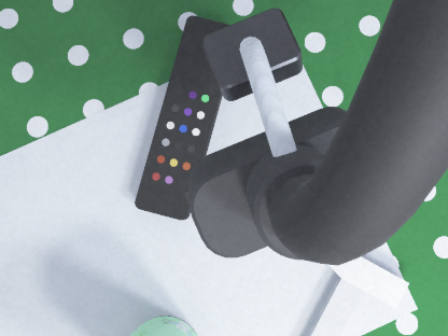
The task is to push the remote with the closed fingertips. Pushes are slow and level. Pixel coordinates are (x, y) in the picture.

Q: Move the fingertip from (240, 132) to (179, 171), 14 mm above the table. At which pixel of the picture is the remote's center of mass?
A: (188, 117)

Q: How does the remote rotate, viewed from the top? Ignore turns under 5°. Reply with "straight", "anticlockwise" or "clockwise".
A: clockwise
